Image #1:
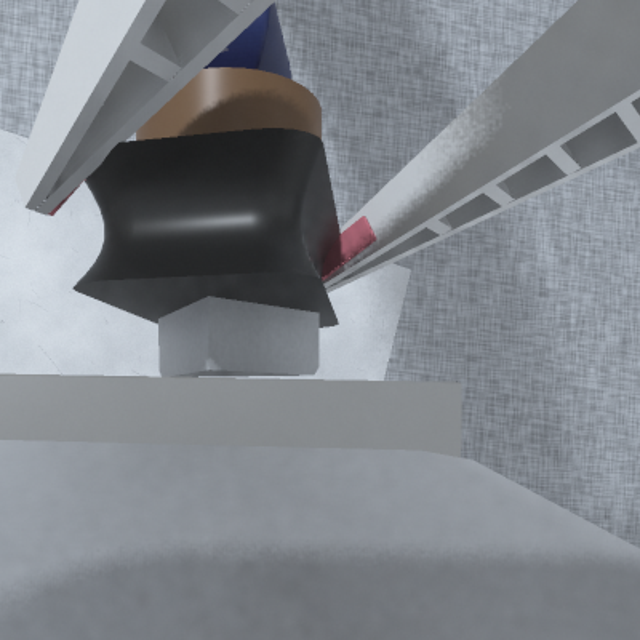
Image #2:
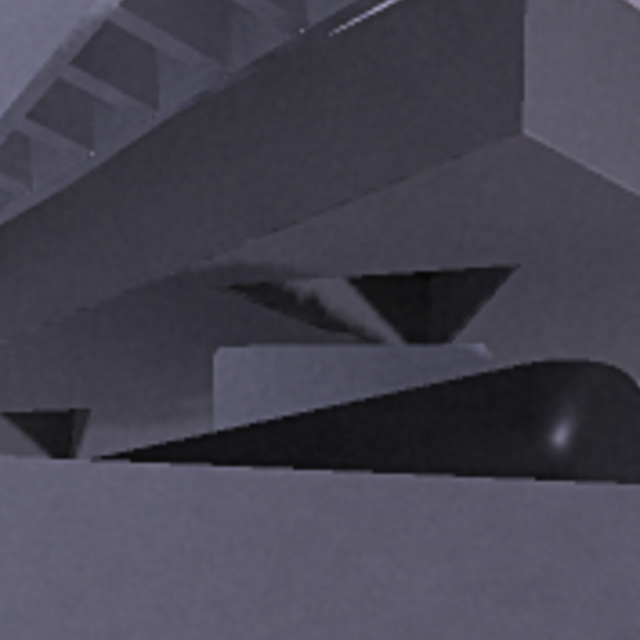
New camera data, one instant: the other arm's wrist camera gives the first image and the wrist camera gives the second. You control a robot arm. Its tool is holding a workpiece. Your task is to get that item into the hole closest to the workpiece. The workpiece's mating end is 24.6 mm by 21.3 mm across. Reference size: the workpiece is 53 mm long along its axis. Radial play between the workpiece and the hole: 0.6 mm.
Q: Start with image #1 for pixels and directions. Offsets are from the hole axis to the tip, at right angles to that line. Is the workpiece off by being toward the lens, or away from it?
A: Away from the lens, 4.4 mm.

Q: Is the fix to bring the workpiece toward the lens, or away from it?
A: Toward the lens, 4.4 mm.

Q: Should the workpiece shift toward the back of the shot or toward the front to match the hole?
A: Toward the front

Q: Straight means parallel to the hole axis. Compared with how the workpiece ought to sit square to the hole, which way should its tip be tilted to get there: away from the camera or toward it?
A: Toward it

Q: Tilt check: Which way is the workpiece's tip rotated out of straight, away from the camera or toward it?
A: The tip is rotated 5° away from the camera.

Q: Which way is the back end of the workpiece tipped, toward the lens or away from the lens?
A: Toward the lens
